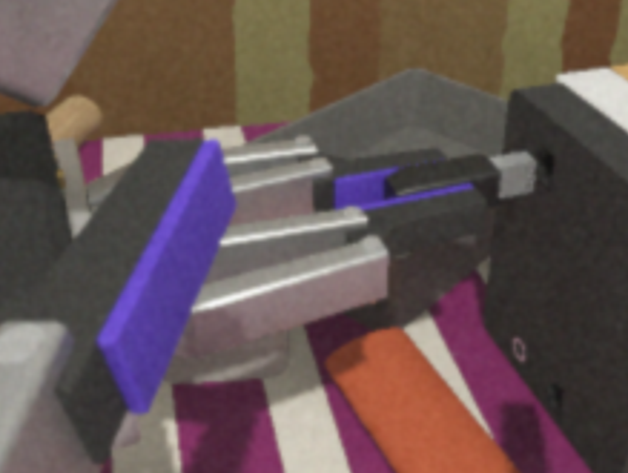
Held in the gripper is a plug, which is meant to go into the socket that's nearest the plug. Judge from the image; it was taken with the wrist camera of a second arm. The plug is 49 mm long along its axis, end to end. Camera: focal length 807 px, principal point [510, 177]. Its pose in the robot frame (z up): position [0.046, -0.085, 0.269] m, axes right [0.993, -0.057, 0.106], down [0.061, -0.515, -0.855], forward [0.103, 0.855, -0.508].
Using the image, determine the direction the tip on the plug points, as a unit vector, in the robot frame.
[0.90, 0.44, 0.00]
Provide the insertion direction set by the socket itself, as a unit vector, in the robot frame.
[0.90, 0.44, 0.00]
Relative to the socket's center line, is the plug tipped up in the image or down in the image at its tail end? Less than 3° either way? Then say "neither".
neither
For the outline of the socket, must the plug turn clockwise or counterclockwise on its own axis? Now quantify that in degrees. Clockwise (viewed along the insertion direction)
Unclear from this view: somewhere between 28° clockwise and 10° counterclockwise. A closer look or another angle would help.
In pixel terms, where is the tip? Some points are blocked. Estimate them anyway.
[530, 171]
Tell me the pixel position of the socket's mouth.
[546, 168]
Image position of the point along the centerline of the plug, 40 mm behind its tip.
[418, 193]
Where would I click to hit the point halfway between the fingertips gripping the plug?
[459, 187]
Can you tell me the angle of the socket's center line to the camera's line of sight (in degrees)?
59°
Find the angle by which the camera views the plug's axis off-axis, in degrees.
60°
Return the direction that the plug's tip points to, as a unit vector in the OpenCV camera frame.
[0.86, -0.17, 0.47]
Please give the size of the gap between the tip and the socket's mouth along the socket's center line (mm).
6.2 mm
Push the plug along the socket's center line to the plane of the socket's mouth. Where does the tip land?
[545, 168]
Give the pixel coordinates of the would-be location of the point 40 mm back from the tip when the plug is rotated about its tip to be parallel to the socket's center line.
[418, 193]
